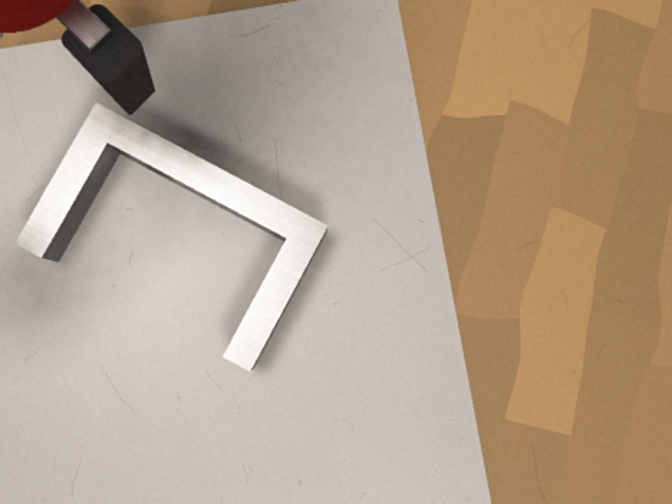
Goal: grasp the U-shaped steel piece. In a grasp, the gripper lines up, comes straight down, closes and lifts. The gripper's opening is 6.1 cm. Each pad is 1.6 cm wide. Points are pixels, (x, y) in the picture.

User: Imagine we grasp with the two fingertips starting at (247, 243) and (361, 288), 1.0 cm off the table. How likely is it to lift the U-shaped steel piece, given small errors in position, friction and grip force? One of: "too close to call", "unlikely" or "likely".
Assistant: too close to call
